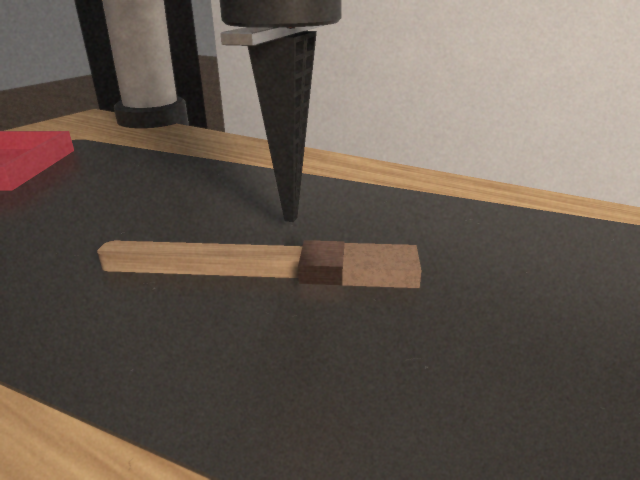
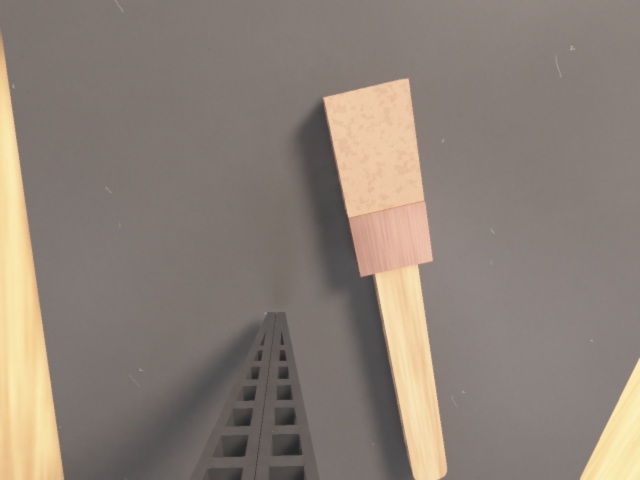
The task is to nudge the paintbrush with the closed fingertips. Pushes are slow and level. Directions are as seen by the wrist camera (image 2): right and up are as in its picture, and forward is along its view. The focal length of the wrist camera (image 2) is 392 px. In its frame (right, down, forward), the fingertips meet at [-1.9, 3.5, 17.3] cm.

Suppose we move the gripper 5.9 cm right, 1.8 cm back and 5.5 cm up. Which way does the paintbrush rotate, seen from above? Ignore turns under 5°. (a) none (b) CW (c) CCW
b
